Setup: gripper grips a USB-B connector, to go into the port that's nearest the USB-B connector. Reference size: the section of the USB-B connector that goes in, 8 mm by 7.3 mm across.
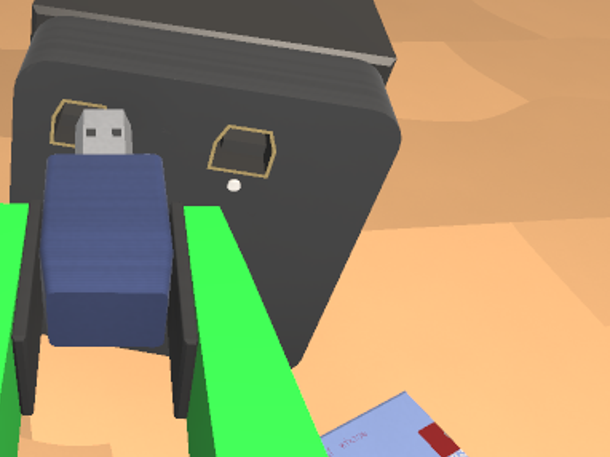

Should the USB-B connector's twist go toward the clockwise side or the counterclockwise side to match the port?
clockwise

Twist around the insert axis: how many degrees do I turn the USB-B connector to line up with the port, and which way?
6°, clockwise

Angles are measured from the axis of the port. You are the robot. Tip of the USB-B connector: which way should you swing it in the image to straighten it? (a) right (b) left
a

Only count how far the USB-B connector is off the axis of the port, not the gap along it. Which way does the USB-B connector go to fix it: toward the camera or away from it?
Away from the camera, 3.1 mm.

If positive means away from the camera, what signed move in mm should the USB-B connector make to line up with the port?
+3.1 mm

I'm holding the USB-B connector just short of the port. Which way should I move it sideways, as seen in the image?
Left.
